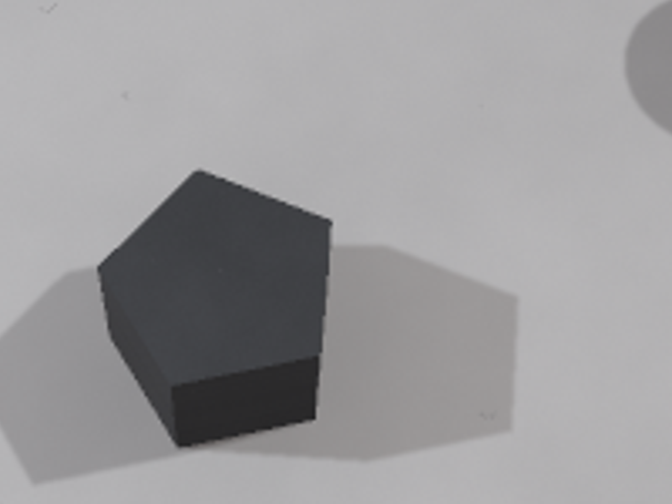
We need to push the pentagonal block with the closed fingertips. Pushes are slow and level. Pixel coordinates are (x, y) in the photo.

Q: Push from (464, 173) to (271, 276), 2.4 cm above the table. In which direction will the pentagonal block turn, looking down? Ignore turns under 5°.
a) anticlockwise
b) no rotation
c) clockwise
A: b
